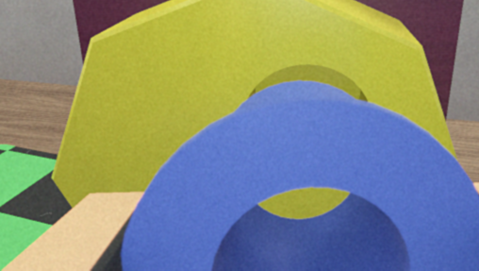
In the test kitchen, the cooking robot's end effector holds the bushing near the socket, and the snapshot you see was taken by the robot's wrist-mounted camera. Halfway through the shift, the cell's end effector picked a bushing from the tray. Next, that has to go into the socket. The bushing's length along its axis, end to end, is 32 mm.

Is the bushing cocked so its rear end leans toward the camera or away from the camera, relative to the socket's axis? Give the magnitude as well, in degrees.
toward, 8 deg

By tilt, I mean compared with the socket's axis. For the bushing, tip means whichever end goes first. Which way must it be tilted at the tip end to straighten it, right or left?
right

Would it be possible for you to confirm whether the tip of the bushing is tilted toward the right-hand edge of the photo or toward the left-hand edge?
It is tilted toward the left-hand edge.

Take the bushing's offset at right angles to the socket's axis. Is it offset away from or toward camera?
Toward

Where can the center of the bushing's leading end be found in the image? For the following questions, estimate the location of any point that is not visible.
(300, 163)

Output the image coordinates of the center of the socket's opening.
(307, 125)

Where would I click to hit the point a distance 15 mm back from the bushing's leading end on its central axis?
(304, 203)

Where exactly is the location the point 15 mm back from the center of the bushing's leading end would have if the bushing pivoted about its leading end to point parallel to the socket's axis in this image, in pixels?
(298, 214)

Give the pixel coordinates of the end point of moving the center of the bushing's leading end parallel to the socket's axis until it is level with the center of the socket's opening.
(303, 108)
